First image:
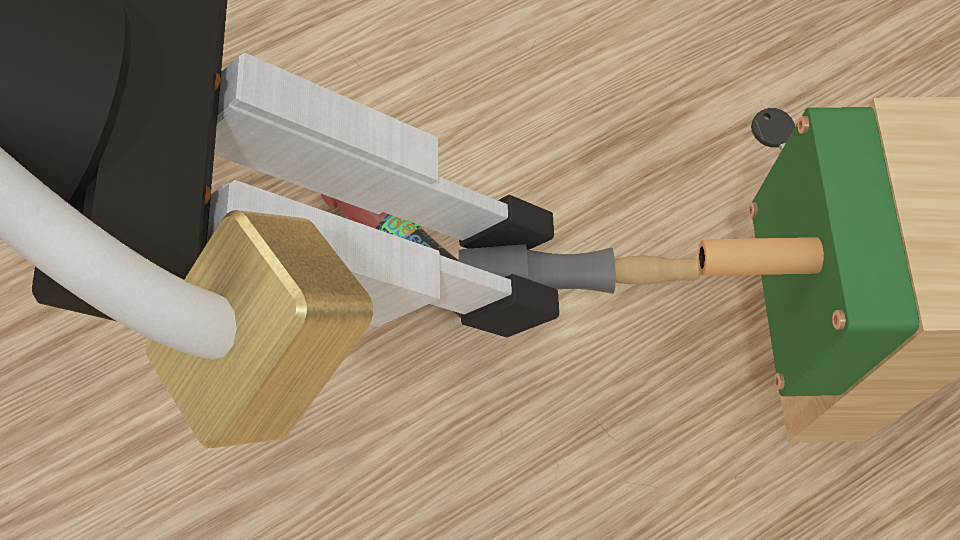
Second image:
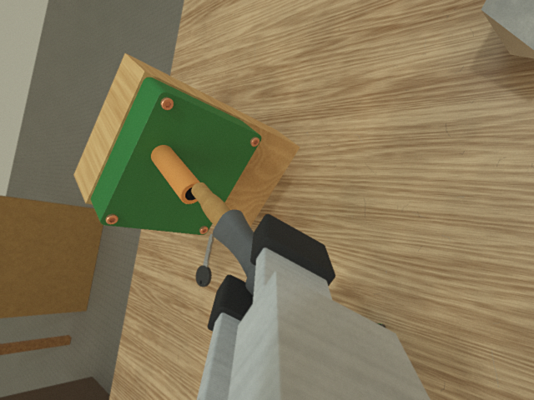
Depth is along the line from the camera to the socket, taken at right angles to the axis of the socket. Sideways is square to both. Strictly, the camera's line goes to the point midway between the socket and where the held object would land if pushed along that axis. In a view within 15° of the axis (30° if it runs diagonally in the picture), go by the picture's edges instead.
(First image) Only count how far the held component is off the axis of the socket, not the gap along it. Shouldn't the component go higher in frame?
Yes
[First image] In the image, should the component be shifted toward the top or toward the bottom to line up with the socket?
Toward the top
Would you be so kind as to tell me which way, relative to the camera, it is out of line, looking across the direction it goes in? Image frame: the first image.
Toward the camera
